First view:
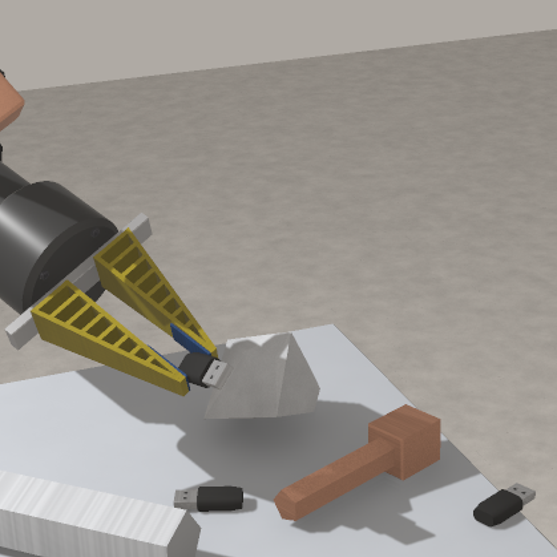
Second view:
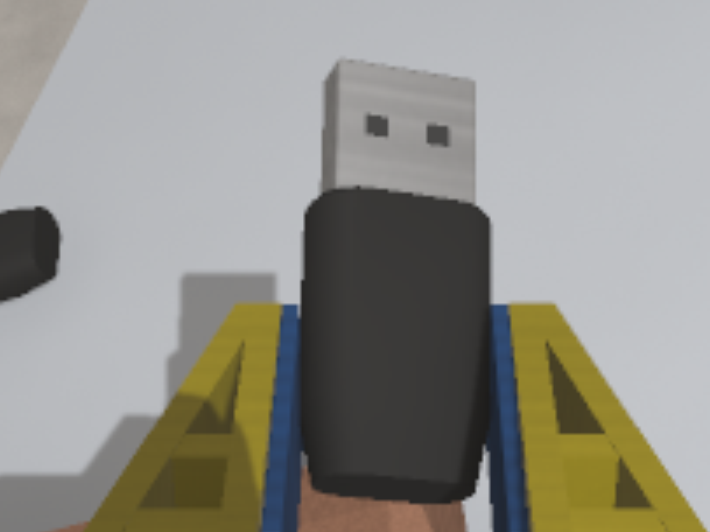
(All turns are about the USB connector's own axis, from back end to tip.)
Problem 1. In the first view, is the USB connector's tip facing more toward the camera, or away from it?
Toward
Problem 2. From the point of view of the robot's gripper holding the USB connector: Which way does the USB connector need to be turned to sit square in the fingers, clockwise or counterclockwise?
Counterclockwise
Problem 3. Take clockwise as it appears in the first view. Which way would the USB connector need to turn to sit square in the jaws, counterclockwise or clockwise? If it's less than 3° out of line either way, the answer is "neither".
Clockwise
